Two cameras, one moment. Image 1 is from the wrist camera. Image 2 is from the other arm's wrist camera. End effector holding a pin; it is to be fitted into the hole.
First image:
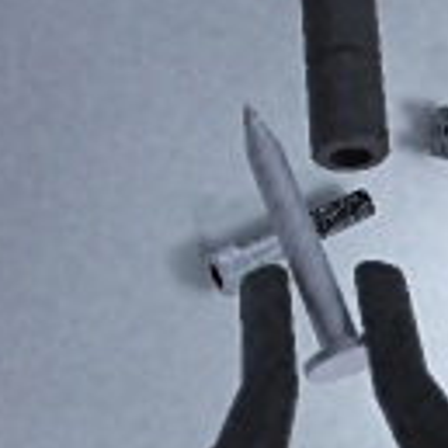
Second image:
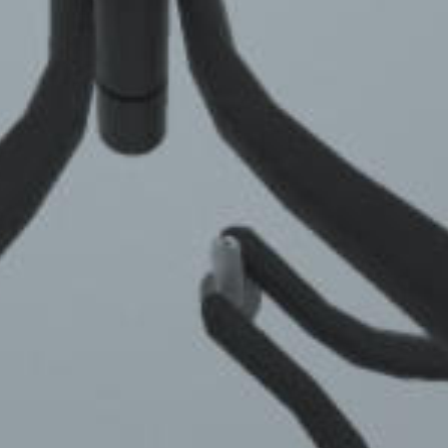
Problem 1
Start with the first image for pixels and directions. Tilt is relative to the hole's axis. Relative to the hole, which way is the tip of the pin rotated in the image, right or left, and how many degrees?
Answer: Left, 17 degrees
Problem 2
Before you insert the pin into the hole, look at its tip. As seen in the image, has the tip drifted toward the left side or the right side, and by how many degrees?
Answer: The left side, 17 degrees
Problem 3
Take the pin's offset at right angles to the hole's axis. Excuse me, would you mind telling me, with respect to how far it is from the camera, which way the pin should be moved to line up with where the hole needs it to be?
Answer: Farther from the camera
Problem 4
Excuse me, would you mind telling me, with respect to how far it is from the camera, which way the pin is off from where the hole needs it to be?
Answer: Too near the camera
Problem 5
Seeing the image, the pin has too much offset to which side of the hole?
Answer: The left
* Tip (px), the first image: [245, 103]
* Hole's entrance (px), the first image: [350, 157]
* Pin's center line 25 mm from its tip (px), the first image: [342, 349]
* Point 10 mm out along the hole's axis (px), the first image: [357, 250]
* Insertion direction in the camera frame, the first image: [-0.04, -0.86, 0.51]
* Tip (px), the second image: [223, 239]
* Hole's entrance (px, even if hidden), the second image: [132, 127]
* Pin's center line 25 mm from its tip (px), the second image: [230, 294]
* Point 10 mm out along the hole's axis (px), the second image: [132, 178]
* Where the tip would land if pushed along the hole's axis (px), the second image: [223, 237]
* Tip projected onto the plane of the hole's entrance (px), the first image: [245, 101]
